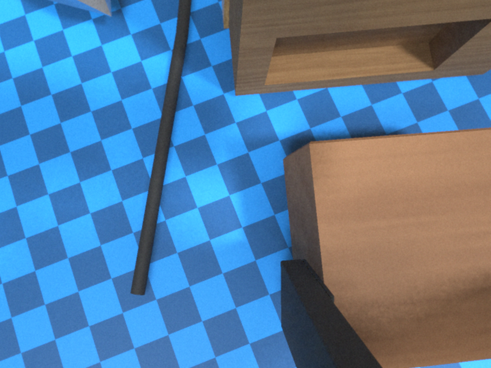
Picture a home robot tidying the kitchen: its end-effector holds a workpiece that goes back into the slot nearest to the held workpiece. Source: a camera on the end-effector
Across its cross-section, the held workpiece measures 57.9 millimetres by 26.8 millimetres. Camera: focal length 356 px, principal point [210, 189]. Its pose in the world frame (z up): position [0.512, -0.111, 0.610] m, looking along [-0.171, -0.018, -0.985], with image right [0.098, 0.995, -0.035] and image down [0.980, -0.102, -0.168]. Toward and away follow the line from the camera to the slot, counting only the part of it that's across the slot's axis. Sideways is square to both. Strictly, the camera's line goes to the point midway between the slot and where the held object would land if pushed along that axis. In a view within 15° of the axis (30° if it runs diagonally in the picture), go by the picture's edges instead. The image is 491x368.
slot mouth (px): [364, 56]
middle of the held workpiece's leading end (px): [388, 142]
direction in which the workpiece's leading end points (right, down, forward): [-0.09, -0.99, 0.06]
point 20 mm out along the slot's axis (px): [374, 116]
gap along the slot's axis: 28.7 mm
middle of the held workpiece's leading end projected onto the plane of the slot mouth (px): [374, 55]
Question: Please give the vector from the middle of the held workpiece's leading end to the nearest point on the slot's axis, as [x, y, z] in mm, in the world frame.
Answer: [-0.1, -2.9, 0.0]
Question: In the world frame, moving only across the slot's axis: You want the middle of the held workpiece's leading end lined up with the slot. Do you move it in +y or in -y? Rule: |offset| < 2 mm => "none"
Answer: -y
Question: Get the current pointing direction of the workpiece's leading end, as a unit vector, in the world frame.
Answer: [-0.99, 0.01, 0.11]
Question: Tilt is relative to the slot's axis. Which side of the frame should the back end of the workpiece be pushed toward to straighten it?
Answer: Right
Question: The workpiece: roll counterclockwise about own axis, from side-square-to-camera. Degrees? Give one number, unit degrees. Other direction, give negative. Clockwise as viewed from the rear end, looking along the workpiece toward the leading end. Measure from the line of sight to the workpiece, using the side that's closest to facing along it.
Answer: -30
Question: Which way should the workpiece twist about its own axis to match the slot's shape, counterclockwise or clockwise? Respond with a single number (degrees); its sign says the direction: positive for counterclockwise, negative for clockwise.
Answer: 4
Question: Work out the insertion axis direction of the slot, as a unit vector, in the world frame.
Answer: [-1.00, 0.02, 0.00]
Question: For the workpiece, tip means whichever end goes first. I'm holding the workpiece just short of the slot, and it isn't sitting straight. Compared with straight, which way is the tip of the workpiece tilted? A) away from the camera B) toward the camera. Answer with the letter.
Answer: B
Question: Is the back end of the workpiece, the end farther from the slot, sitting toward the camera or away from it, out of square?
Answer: Away from it
